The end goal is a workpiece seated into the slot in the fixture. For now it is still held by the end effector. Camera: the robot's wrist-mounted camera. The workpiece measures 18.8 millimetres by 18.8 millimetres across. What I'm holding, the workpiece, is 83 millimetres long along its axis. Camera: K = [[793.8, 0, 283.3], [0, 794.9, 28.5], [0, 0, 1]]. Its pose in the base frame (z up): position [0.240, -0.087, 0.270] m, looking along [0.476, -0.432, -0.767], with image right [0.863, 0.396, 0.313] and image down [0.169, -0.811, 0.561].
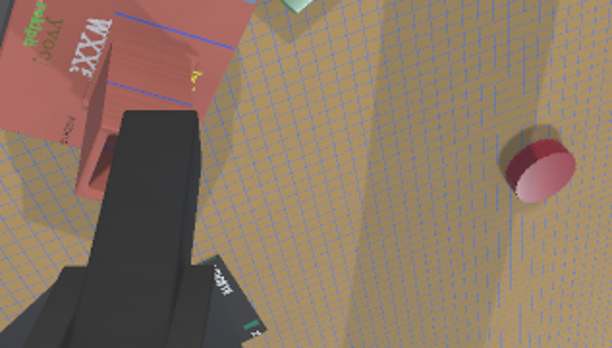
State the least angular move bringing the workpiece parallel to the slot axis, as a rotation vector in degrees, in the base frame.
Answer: [-7, 4, -2]

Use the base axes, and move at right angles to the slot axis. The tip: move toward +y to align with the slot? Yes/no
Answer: no

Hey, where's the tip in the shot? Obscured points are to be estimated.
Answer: (164, 135)

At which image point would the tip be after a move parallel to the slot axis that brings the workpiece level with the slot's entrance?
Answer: (164, 126)

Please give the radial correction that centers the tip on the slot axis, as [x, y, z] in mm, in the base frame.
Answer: [-2.7, -17.8, -0.6]

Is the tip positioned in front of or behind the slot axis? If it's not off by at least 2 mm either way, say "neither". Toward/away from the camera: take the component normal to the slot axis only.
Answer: in front

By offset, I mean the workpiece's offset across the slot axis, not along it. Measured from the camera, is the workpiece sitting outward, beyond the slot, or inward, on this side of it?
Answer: Inward

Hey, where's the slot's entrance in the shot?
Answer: (133, 173)

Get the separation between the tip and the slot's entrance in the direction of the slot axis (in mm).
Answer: 4.0

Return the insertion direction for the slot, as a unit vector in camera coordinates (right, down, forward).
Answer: [-0.11, -0.51, 0.85]

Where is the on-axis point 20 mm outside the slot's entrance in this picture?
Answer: (129, 226)

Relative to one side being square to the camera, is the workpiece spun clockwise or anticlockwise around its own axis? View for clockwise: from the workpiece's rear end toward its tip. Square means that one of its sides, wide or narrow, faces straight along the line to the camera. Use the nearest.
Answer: anticlockwise

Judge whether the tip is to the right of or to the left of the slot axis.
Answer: right

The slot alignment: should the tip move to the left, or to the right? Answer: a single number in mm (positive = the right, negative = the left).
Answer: -7.7

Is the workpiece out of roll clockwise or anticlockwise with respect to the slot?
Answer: anticlockwise

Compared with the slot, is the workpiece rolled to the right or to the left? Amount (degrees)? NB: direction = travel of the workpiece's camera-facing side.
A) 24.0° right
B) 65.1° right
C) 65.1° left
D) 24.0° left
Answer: D

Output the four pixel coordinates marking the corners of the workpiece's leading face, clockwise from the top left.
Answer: (126, 110), (195, 110), (199, 159), (134, 159)

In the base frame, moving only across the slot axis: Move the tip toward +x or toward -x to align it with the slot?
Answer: -x

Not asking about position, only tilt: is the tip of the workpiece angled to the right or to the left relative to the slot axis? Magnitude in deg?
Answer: 5.5° right

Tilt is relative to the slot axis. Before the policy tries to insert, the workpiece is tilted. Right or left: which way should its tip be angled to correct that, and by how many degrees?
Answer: Left, 5.5 degrees

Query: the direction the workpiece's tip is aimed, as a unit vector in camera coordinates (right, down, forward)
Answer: [0.00, -0.58, 0.81]

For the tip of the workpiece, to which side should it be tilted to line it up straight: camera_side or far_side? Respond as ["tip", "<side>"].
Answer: ["tip", "far_side"]

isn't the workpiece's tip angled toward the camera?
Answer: yes
